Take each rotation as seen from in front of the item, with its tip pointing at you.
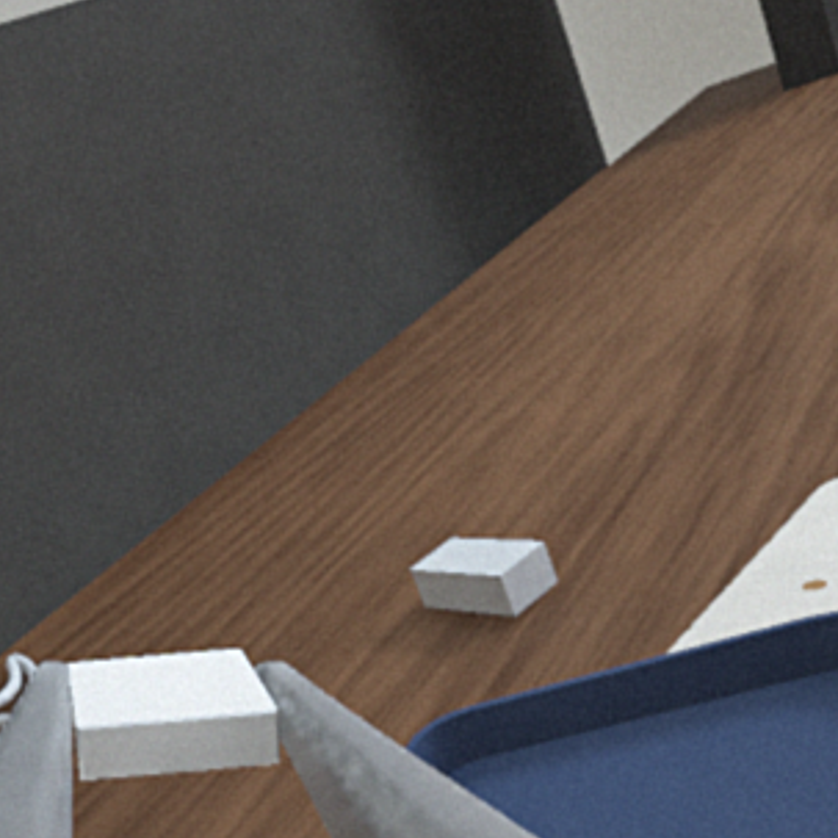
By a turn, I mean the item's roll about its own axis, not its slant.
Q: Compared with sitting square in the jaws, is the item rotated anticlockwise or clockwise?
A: clockwise
